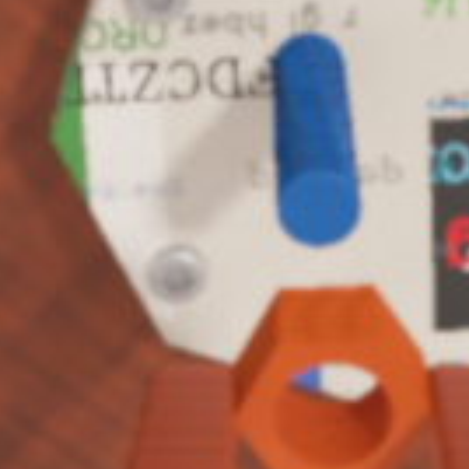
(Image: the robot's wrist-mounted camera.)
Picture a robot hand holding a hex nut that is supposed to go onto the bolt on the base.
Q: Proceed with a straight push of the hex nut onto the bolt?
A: Yes. It's lined up and straight, so push it straight on.
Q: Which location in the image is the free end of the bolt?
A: [319, 211]
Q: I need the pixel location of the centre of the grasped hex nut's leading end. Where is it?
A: [329, 355]
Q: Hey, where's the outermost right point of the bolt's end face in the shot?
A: [361, 209]
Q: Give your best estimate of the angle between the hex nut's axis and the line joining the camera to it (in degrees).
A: 38°
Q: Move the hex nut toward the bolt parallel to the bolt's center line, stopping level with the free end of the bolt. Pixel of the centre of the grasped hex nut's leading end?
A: [319, 211]
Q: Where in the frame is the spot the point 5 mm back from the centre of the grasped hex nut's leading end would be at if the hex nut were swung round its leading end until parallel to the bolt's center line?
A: [332, 399]
